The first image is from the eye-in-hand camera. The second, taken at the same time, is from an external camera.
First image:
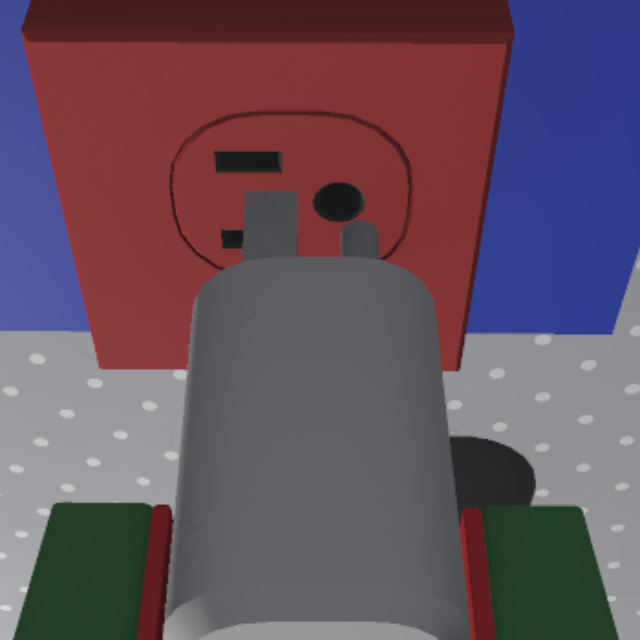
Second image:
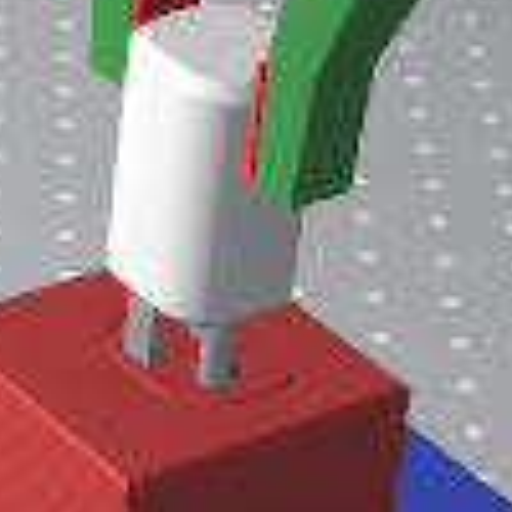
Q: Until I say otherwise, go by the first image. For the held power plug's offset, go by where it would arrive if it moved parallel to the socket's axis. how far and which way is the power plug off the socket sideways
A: 3 mm right

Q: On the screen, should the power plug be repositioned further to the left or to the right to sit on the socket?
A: It should be repositioned further to the left.

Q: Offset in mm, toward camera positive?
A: -5 mm

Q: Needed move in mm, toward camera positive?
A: 5 mm
